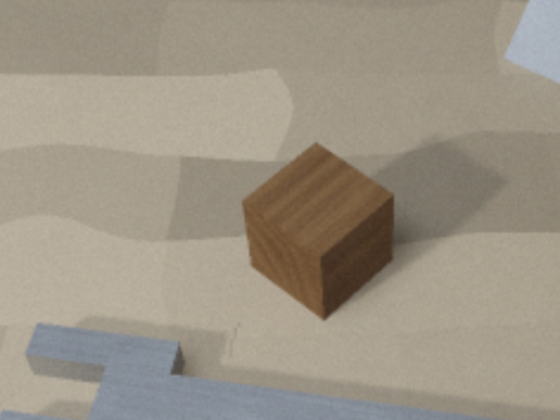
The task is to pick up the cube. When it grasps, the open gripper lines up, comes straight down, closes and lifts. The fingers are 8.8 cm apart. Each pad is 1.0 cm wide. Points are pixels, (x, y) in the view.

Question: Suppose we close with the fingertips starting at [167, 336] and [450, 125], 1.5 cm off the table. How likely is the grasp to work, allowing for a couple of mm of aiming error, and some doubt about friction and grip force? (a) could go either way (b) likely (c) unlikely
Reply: b
